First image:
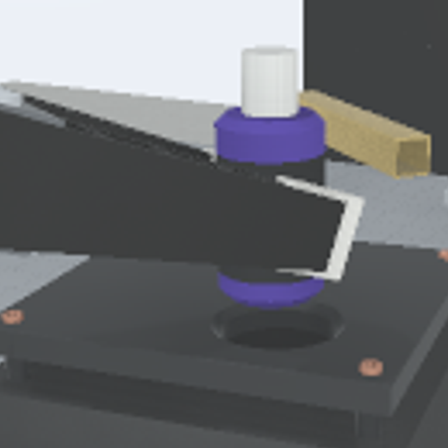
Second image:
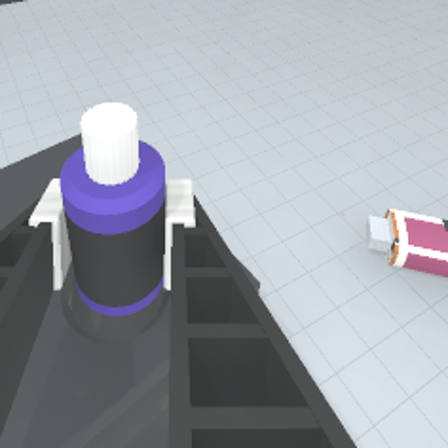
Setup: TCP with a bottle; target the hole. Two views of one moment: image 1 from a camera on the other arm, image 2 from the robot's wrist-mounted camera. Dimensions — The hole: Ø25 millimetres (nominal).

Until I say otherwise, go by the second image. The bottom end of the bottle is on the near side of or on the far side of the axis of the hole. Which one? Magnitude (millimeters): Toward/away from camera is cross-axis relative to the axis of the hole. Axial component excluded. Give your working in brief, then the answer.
The second image: lower end at [121, 276], hole at [116, 284]
The first image: lower end at [272, 292], hole at [278, 322]
Let g be the gap along the axis, d the offset away from the second image's camera, and s the offset to the right in the second image
s ≈ 1.4 mm
In the second image it looks 1.7 mm out along the axis: 0.54 g + 0.84 d - 0.01 s = 1.7
In the first image it looks 6.3 mm out along the axis: 0.92 g + 0.26 d - 0.28 s = 6.3
Solving: g = 8.2 mm, d = -3.2 mm
Answer: Near side, 3.2 mm

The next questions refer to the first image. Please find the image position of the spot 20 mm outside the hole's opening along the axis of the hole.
[277, 233]

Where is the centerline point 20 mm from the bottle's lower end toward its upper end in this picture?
[270, 200]

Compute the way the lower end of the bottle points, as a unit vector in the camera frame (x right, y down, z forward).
[0.00, 0.94, 0.34]

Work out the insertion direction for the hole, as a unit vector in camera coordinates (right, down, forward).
[0.00, 0.94, 0.34]

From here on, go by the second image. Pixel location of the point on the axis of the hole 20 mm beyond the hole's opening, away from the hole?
[112, 235]

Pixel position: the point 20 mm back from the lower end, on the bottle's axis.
[117, 222]

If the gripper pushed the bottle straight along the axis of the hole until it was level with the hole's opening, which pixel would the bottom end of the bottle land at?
[123, 295]

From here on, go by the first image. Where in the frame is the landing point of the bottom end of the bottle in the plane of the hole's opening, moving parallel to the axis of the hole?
[272, 327]
